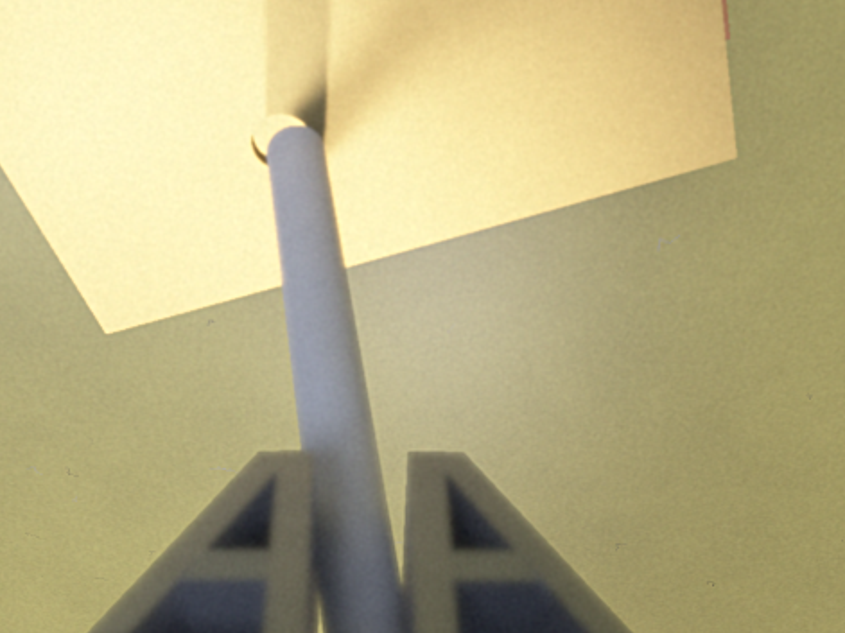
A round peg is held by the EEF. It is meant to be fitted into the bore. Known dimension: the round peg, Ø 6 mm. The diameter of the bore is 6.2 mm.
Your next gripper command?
Tilt the round peg's back end 7 deg left, pivoting on its tip. Shift the round peg 2 mm left and 1 mm toward the camera. Then push it straight in.
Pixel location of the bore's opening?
(281, 142)
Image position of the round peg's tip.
(295, 152)
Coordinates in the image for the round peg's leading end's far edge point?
(293, 178)
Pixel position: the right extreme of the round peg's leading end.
(324, 153)
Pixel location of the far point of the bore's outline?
(279, 169)
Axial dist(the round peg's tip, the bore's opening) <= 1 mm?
Yes
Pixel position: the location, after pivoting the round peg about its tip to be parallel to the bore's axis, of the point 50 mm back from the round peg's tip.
(265, 514)
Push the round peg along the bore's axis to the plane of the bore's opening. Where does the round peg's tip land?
(295, 149)
